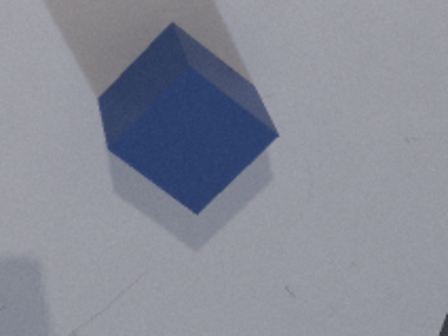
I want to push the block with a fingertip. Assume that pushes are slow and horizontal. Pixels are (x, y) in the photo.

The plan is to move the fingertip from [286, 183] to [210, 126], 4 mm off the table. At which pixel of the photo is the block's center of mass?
[184, 116]

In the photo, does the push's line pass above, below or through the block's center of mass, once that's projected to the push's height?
Through it

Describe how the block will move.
It slides along with almost no turn.
